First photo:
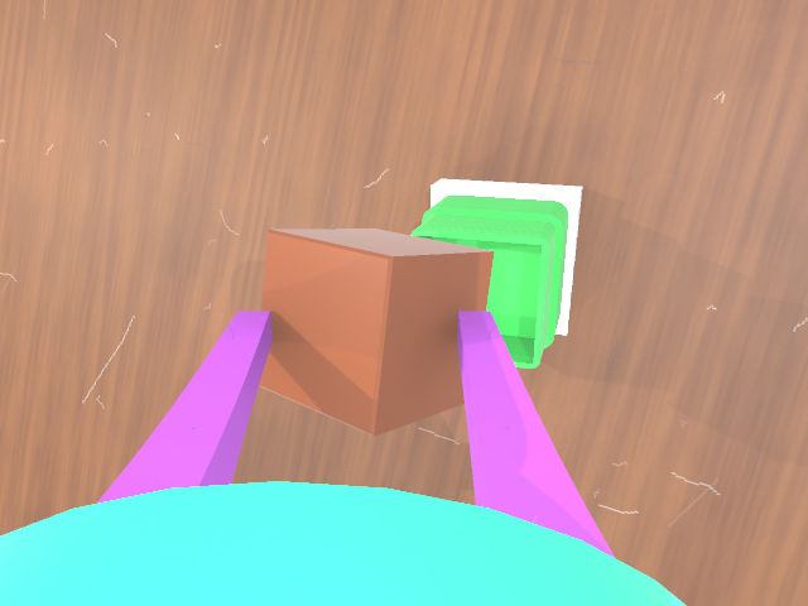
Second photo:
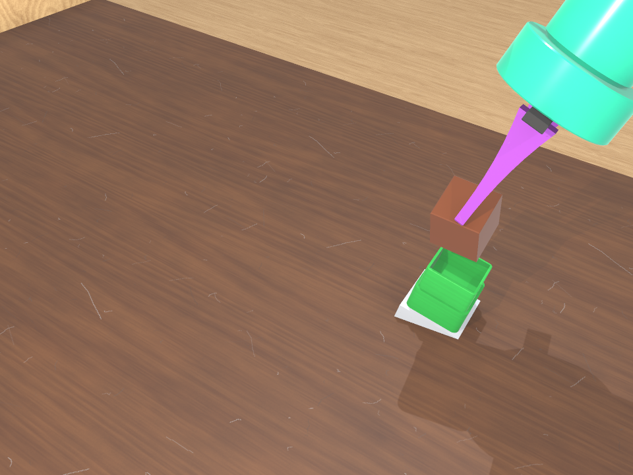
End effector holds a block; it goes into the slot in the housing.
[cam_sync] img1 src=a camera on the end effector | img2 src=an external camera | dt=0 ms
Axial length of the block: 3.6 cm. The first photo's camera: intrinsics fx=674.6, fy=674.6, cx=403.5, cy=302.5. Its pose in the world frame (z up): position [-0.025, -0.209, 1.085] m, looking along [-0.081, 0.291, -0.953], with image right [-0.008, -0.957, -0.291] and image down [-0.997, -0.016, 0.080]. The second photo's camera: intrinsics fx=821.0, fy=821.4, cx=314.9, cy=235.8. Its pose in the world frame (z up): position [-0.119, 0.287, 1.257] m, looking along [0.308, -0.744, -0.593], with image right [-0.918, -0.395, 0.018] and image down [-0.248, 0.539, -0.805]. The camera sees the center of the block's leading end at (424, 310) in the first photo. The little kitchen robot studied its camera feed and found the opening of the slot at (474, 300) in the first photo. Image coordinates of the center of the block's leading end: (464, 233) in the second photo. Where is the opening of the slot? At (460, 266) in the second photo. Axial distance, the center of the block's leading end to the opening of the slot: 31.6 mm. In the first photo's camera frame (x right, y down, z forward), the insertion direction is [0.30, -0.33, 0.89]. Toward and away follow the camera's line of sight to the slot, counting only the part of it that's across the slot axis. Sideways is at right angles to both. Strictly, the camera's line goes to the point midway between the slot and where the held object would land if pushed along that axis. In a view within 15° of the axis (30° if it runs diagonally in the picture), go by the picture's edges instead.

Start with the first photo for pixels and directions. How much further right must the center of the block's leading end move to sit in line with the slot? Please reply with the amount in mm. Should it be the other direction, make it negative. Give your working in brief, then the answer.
Leading end at (424, 310), slot at (474, 300)
Gap along the axis ≈ 31.6 mm
Pushed straight in, it lands at (455, 271)
Its miss has a component of 20.4 px left
Scale that way ≈ 3.51 px/mm
Offset = 20.4 / 3.51 = 5.8 mm
So: 5.8

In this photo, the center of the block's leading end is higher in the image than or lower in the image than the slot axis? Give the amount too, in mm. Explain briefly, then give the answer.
Leading end at (424, 310), slot at (474, 300)
Gap along the axis ≈ 31.6 mm
Pushed straight in, it lands at (455, 271)
Its miss has a component of 26.1 px up in the image
Scale that way ≈ 3.38 px/mm
Offset = 26.1 / 3.38 = 7.7 mm
So: Higher, 7.7 mm

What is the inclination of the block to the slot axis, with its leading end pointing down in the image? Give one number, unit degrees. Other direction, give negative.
11

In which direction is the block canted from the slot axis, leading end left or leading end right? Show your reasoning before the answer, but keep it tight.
Leading end at (424, 310)
30 mm back along its center line: (335, 324)
If it were straight, that would be at (382, 362)
The difference has a component of 51.7 px left
At about 4.7 px/mm, that's 51.7 / 4.7 = 11.0 mm
Its tail end leans asin(11.0 / 30) = 22° that way, so its leading end points right
So: Right

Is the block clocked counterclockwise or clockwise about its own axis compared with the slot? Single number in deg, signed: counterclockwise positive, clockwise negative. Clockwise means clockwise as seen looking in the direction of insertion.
-1

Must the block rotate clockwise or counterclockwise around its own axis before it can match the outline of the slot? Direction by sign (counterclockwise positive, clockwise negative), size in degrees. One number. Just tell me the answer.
1

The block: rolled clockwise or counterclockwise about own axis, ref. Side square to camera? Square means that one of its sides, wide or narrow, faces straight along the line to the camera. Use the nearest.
Clockwise

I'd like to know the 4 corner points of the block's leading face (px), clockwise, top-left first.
(379, 231), (492, 253), (473, 396), (366, 359)

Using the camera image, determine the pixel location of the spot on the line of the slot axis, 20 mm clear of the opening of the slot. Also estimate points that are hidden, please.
(458, 325)

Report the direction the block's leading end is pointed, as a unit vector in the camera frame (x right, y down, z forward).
[0.62, -0.09, 0.78]

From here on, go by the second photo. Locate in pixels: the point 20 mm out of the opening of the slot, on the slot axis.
(471, 246)

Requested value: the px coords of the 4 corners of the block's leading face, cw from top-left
(453, 206), (497, 224), (475, 261), (431, 242)

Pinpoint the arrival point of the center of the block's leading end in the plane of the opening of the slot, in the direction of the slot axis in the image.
(447, 265)

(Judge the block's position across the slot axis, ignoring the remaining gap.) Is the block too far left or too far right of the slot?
left

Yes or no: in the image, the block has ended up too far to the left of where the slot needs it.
Yes
